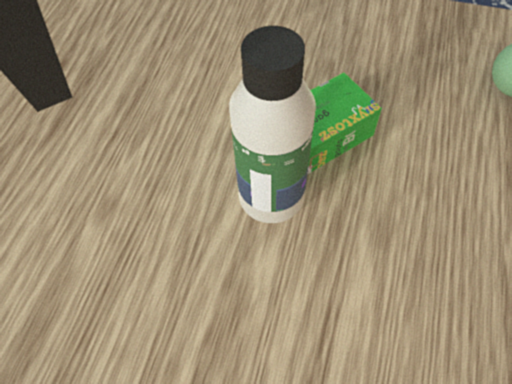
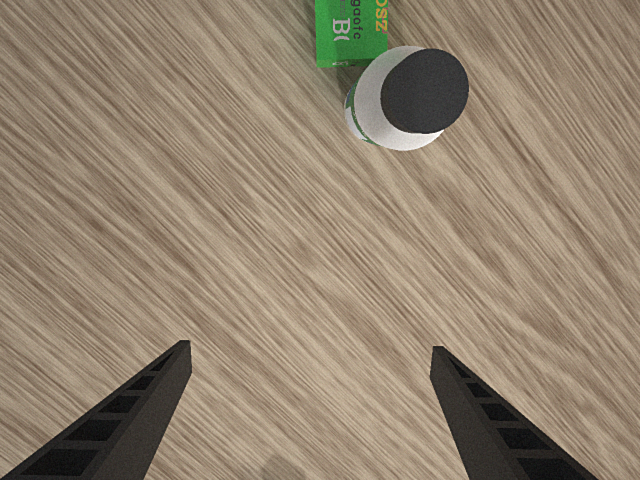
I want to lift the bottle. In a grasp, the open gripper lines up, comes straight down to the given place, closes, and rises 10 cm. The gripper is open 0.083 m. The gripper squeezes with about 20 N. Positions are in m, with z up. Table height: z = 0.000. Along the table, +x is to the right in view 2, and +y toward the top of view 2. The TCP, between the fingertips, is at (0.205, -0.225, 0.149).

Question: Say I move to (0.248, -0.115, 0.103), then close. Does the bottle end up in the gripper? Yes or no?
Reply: No

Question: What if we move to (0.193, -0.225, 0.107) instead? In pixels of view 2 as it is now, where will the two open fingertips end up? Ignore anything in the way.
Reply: (191, 306) and (378, 310)

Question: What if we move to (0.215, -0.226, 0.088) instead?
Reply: (249, 290) and (418, 294)
